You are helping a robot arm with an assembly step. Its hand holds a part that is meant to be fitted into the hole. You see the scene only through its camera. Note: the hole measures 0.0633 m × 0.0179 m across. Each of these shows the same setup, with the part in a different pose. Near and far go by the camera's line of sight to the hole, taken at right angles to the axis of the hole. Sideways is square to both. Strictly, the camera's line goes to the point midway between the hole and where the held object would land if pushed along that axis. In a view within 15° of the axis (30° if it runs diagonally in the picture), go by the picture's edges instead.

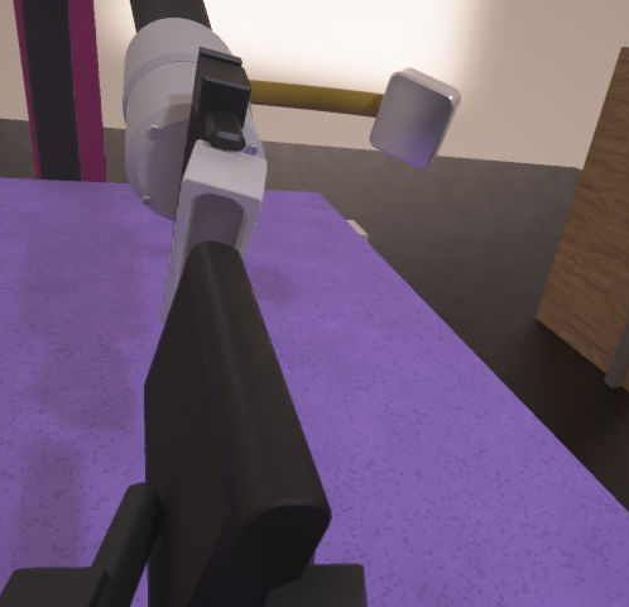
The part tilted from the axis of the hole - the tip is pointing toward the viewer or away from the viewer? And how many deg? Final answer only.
away, 17 degrees
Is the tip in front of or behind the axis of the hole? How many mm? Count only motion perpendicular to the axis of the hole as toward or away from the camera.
in front, 4.3 mm

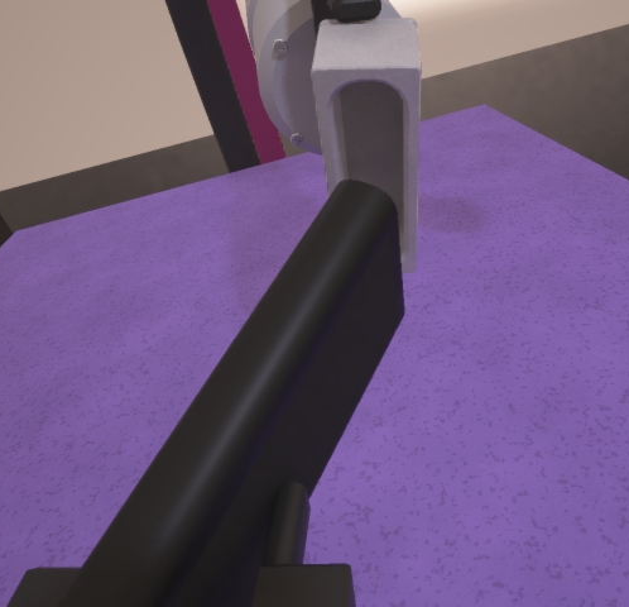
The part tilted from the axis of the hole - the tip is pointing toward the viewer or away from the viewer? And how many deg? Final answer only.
toward, 12 degrees
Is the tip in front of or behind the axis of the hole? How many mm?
behind, 8.8 mm

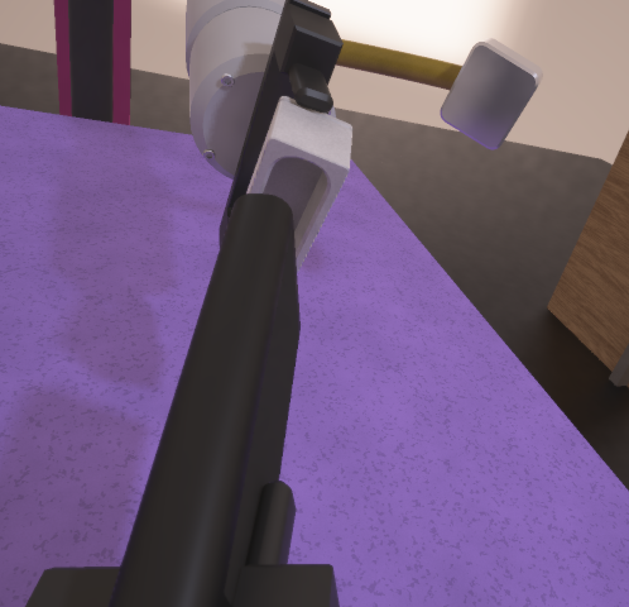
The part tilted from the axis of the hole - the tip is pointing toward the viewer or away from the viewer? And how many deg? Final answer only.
0 degrees
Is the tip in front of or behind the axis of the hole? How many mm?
in front, 6.1 mm

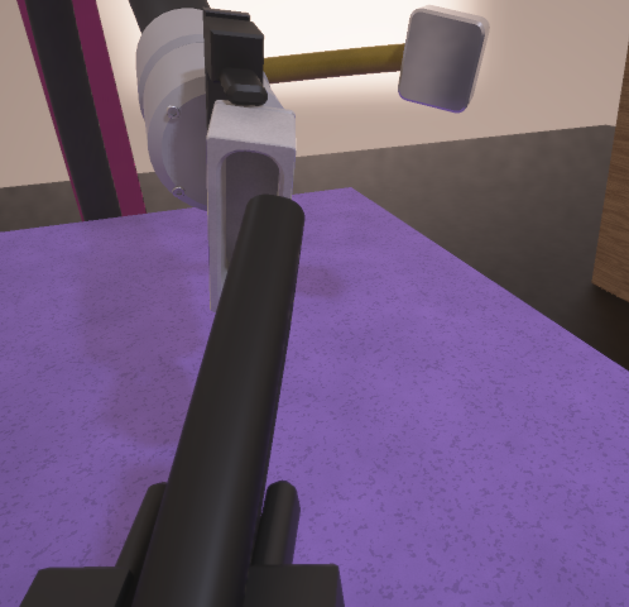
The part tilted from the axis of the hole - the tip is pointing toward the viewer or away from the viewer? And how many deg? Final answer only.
toward, 6 degrees
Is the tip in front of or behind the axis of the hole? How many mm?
in front, 4.0 mm

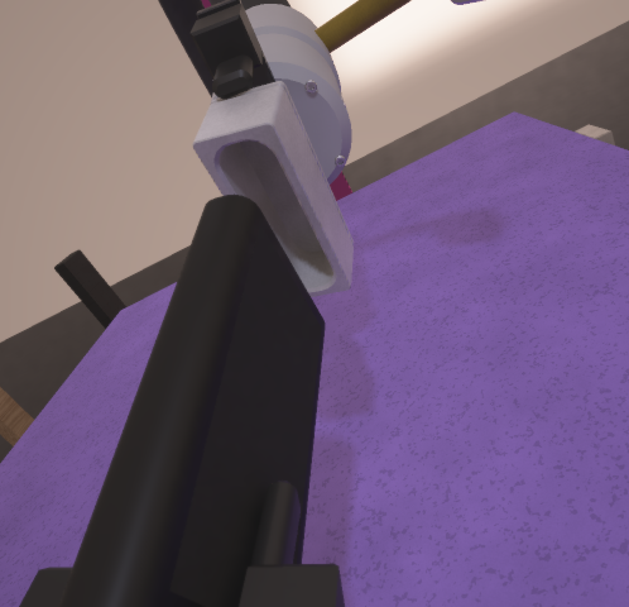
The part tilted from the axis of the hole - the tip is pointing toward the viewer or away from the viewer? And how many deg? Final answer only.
0 degrees
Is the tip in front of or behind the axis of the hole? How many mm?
behind, 0.3 mm

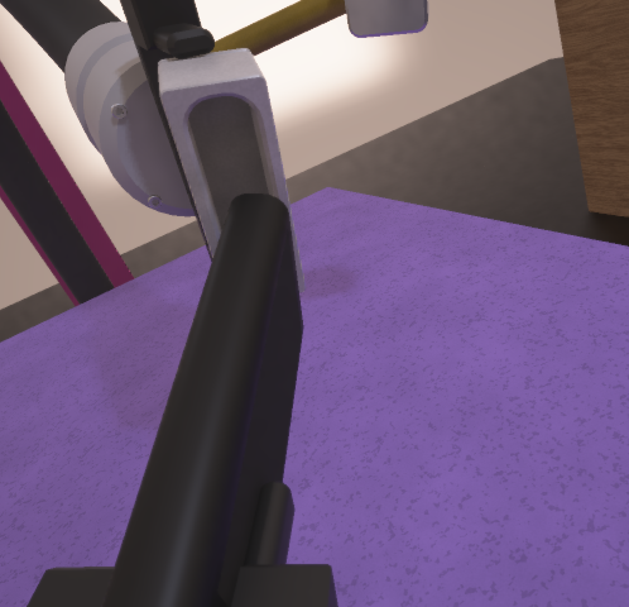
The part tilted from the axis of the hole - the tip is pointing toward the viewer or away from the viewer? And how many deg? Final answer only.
toward, 6 degrees
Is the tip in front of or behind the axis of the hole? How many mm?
behind, 20.1 mm
